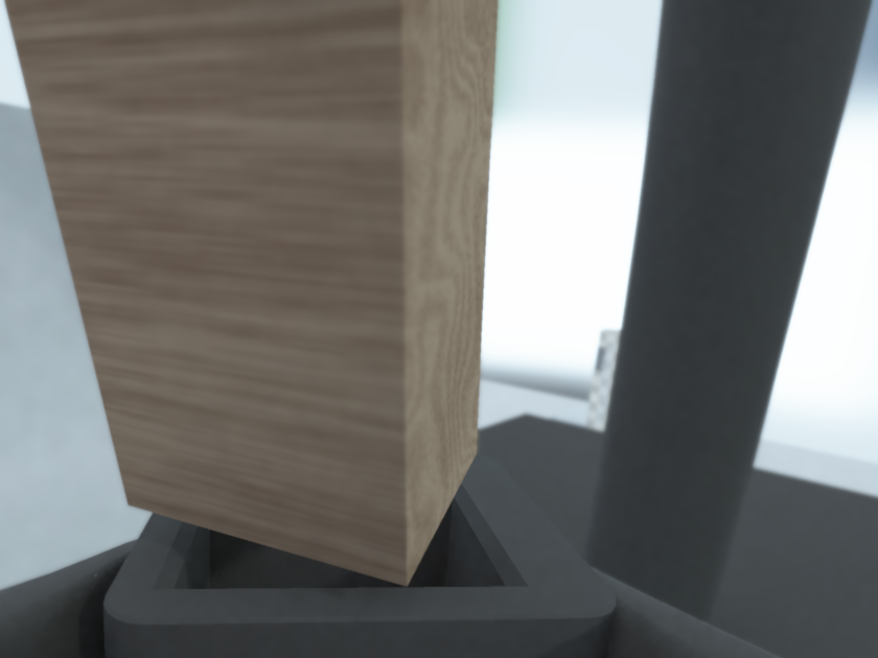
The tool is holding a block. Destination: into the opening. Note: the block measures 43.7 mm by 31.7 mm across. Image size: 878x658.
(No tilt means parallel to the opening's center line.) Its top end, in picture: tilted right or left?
left

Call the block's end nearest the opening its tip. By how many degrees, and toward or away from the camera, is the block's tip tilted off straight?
14 degrees, away from the camera.

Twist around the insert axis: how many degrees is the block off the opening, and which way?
30°, clockwise

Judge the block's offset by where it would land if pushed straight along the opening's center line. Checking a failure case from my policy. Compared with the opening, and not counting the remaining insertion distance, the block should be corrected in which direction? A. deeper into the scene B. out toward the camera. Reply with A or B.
A

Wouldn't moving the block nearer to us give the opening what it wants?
No

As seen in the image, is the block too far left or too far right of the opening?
Too far left

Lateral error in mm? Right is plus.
-4.9 mm
